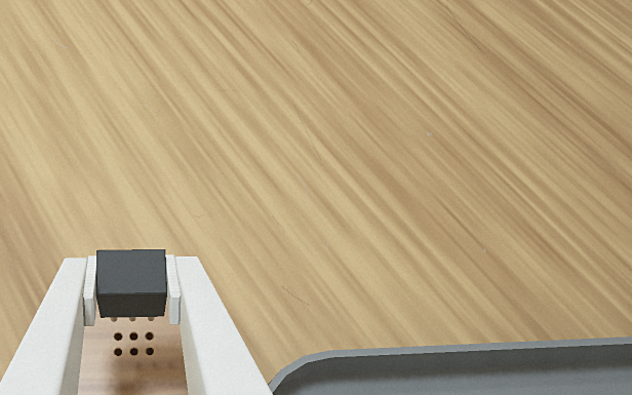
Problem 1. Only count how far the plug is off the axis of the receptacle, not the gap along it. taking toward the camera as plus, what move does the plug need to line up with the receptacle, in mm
+0.6 mm

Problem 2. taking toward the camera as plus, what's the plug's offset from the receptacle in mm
-0.6 mm

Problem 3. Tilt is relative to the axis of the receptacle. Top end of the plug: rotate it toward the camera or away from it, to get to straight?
Away
